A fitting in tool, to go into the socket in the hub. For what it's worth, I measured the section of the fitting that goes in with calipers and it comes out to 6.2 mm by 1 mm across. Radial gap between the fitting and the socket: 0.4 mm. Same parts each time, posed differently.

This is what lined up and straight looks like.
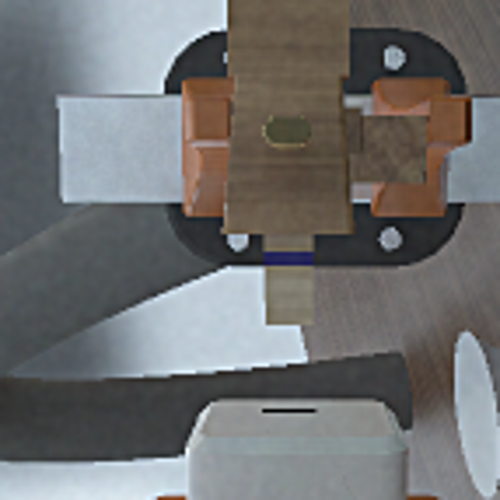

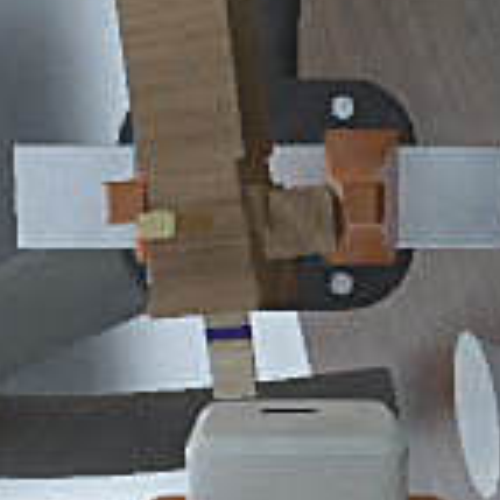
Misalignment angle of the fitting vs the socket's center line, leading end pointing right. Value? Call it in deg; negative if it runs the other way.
6.7
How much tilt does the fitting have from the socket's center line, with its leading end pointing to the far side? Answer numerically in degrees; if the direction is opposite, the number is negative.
-1.1
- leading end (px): (236, 397)

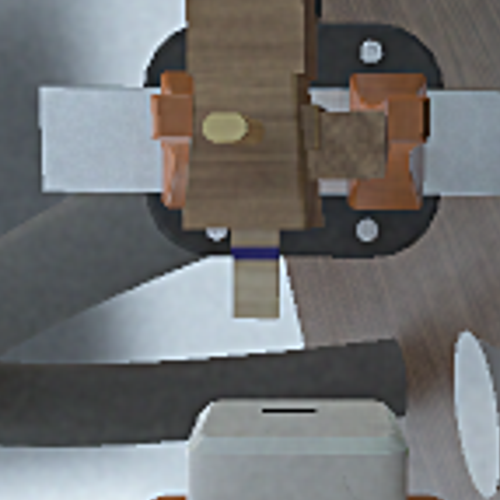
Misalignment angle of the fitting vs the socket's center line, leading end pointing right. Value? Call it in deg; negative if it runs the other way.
0.5
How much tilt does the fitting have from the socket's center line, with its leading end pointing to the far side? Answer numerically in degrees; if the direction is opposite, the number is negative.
-0.8
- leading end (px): (256, 318)

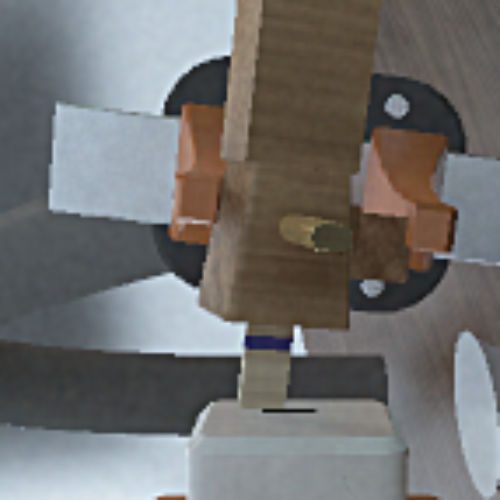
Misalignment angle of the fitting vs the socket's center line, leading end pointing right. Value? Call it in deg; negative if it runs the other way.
-6.9
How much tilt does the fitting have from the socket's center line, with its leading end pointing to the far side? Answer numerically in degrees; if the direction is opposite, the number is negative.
1.6
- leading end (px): (260, 408)

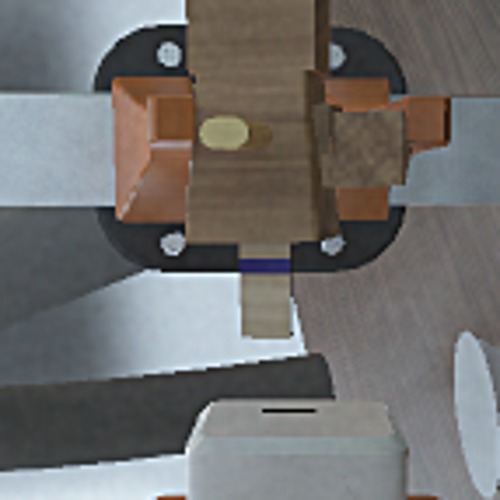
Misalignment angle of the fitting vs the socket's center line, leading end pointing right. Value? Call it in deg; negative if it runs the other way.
1.0
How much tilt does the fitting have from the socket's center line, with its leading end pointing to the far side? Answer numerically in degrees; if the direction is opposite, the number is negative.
0.5
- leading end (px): (267, 337)

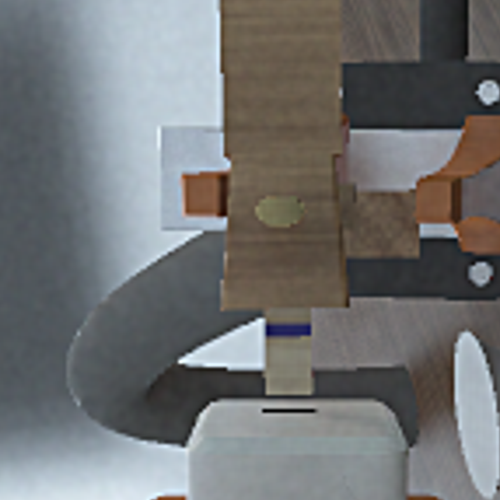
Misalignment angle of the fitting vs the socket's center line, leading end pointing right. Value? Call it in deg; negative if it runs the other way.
1.1
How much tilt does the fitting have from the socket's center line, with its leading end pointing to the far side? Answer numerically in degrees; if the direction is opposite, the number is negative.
-1.9
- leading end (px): (288, 394)

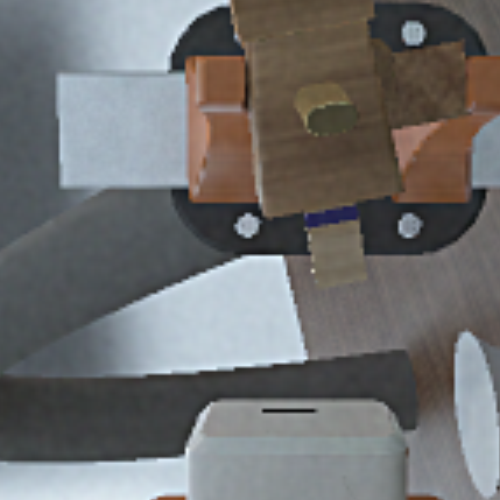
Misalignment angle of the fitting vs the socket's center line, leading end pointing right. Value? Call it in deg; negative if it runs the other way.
8.8
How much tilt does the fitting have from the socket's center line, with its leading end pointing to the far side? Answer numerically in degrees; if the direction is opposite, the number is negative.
16.1
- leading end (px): (341, 283)

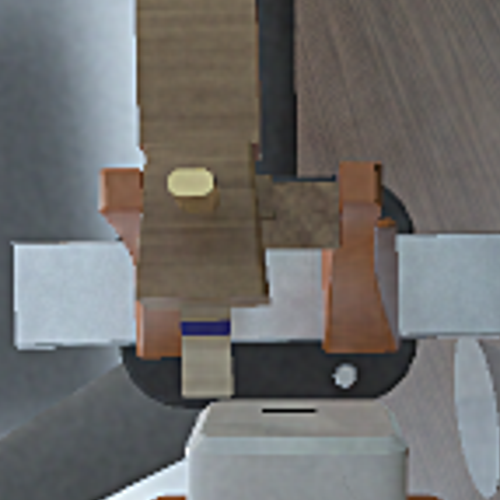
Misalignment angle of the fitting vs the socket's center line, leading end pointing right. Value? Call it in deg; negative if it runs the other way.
0.9
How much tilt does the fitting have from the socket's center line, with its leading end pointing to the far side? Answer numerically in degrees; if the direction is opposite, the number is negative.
-11.0
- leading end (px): (207, 396)
